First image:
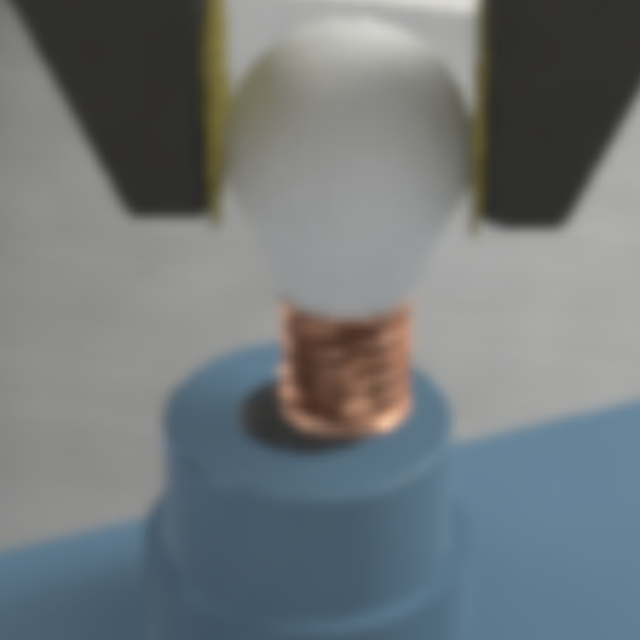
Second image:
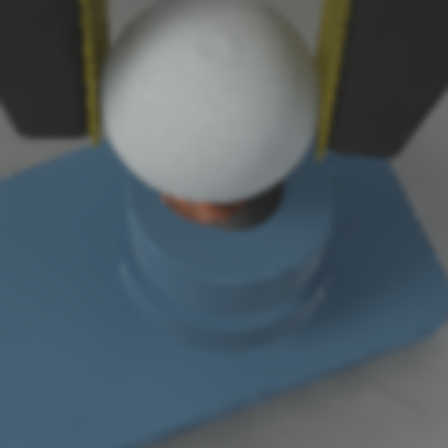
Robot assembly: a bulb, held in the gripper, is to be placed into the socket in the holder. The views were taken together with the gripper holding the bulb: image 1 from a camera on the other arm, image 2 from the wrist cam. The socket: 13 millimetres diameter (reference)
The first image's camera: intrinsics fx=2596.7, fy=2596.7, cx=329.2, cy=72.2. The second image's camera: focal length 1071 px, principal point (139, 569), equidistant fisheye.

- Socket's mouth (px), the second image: (232, 183)
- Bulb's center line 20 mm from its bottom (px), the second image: (209, 117)
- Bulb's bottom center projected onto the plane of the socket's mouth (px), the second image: (205, 183)
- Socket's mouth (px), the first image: (308, 413)
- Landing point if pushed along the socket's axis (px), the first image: (344, 414)
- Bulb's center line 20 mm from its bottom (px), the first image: (347, 204)
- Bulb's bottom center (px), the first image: (344, 408)
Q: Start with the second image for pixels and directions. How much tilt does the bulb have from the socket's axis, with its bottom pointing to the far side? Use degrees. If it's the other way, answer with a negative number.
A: 5.6
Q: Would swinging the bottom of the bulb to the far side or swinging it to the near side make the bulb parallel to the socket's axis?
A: Near side
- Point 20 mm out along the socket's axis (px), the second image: (241, 105)
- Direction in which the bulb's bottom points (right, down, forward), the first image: [-0.01, 0.94, 0.35]
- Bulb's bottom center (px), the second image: (206, 180)
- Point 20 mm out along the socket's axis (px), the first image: (308, 221)
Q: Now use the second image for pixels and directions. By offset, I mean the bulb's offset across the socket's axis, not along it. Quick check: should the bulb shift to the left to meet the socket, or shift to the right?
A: It should shift to the right.
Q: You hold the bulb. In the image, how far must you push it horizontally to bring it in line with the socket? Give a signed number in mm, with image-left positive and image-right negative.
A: -3.3 mm
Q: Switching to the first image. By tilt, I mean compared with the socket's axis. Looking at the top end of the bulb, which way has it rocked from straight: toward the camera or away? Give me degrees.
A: Away from the camera, 5.6°
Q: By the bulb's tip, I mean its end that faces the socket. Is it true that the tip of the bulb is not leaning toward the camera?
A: No
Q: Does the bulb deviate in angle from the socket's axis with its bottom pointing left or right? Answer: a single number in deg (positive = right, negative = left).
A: -0.2
